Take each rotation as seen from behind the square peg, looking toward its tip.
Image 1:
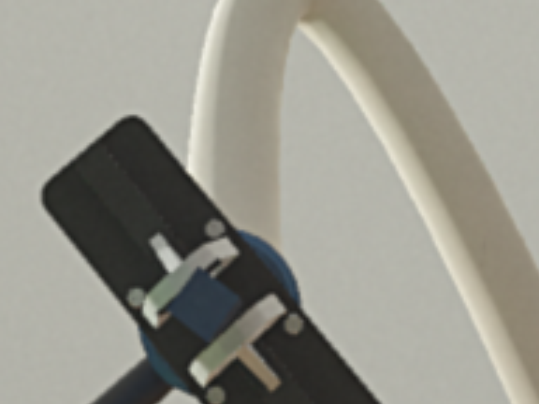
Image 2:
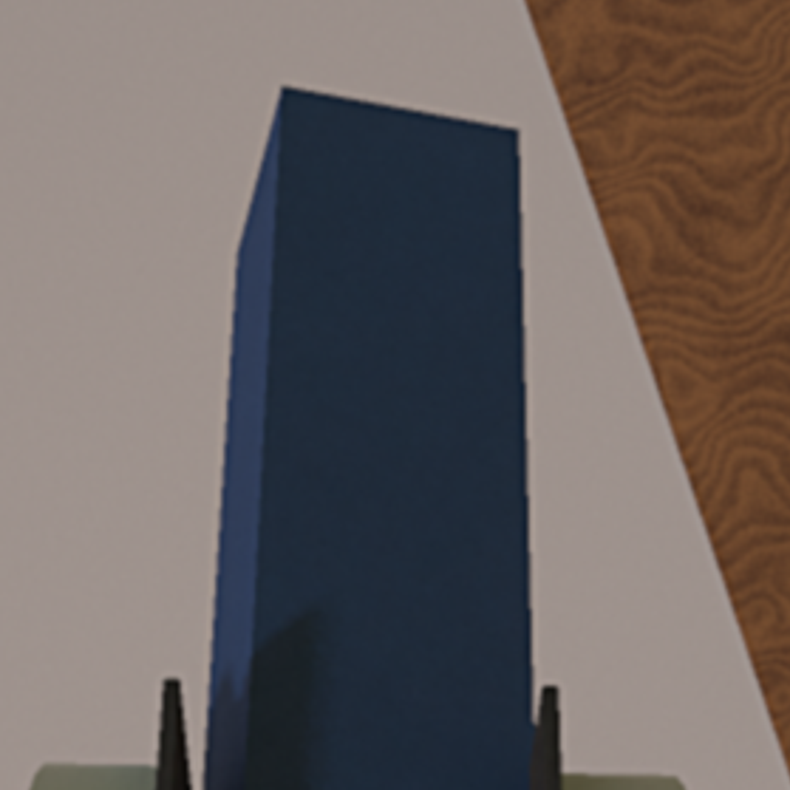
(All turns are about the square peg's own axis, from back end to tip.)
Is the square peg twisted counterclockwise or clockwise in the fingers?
clockwise
